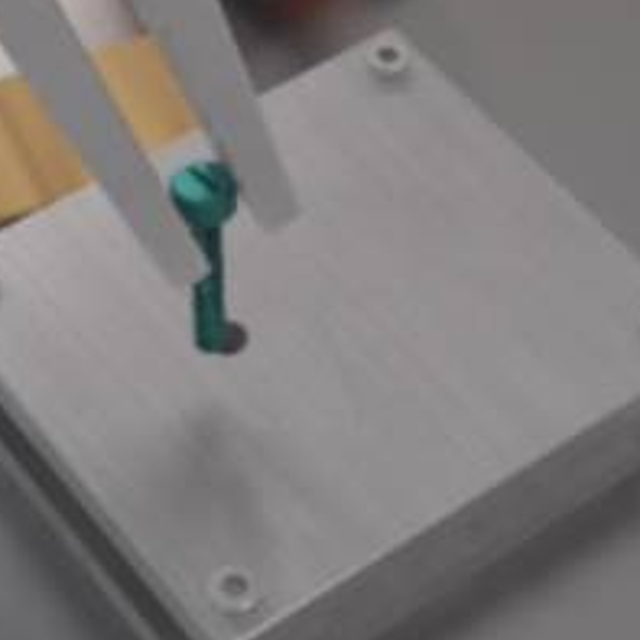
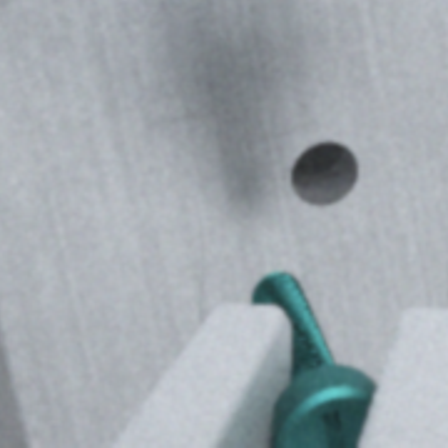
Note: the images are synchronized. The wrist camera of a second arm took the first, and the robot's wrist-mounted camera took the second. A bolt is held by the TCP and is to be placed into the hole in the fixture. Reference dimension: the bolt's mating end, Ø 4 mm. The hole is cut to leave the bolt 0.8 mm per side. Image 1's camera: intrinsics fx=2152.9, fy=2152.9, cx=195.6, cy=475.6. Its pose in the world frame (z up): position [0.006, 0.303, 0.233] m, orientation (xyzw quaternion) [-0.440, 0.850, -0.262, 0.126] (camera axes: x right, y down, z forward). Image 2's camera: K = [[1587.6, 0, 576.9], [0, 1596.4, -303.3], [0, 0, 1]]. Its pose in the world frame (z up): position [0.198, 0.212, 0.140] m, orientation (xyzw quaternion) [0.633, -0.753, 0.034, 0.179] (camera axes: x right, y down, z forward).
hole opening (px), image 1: [226, 337]
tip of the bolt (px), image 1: [210, 343]
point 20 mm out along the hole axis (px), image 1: [230, 233]
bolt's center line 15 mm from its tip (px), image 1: [206, 249]
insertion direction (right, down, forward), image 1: [-0.02, 0.56, 0.83]
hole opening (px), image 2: [324, 174]
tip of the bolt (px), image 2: [276, 296]
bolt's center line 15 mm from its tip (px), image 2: [309, 380]
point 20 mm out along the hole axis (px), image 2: [372, 305]
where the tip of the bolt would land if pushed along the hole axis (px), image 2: [262, 243]
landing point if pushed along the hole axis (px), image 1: [208, 382]

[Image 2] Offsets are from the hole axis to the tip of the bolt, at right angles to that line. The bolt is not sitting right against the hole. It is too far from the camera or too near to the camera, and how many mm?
Too far from the camera, by 3.8 mm.

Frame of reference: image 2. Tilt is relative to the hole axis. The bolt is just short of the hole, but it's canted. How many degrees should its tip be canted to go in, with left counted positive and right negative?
-3°

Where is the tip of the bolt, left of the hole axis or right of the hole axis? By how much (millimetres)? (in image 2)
6.2 mm left

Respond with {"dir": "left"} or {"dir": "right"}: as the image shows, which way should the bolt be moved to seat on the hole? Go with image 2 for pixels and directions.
{"dir": "right"}

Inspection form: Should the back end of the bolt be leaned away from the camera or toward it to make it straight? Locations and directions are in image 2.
The back end should be leaned 8° away from the camera.

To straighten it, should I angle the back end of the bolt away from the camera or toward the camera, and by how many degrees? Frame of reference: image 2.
Away from the camera, 8 degrees

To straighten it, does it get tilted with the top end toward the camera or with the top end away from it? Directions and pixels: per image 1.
Top toward

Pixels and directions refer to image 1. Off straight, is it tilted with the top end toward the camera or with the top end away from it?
Top away
